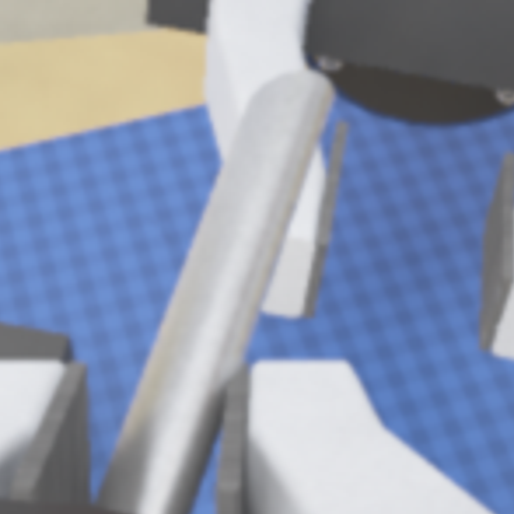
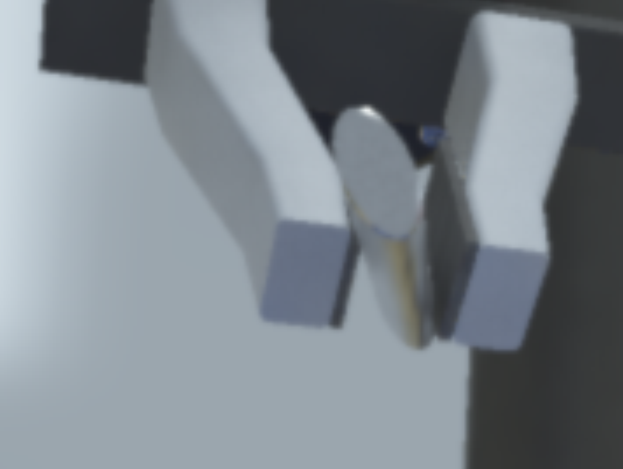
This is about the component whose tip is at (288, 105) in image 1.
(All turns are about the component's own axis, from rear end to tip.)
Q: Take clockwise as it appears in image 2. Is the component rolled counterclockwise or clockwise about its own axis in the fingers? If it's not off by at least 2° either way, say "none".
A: counterclockwise

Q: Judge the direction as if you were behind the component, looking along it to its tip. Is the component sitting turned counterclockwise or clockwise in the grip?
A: clockwise
